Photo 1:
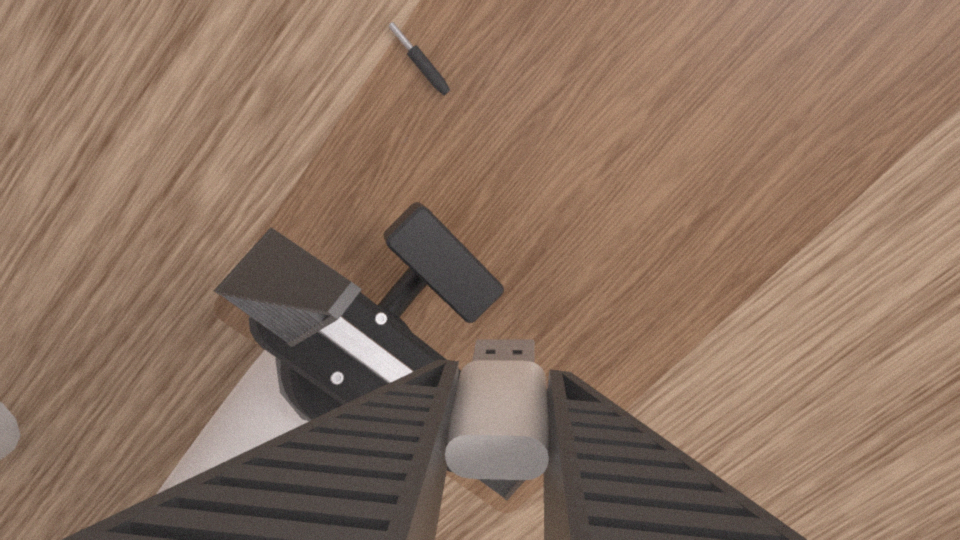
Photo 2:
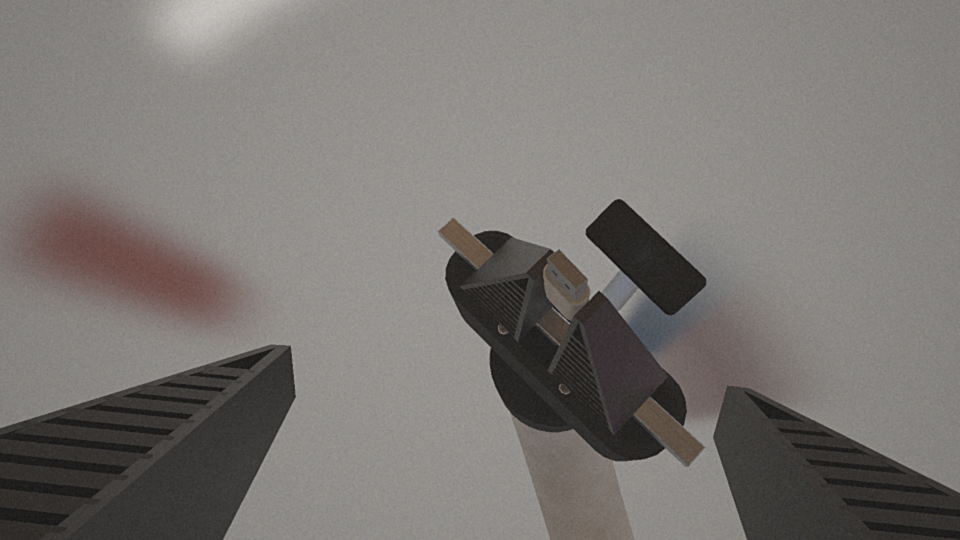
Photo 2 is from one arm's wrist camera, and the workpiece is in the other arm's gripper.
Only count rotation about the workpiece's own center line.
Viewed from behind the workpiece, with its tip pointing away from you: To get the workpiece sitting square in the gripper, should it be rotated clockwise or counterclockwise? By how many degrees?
5° clockwise

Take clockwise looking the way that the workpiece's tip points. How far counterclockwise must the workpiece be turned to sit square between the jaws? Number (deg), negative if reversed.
-5

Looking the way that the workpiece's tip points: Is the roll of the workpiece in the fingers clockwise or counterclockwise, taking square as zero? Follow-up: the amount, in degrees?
5° counterclockwise
